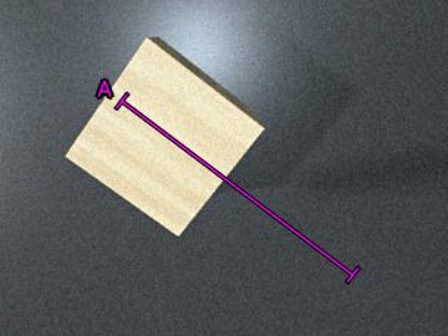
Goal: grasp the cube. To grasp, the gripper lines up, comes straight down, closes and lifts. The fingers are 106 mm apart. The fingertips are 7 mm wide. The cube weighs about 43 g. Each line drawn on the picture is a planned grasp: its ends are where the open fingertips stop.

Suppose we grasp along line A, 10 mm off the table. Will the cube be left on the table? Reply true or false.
true
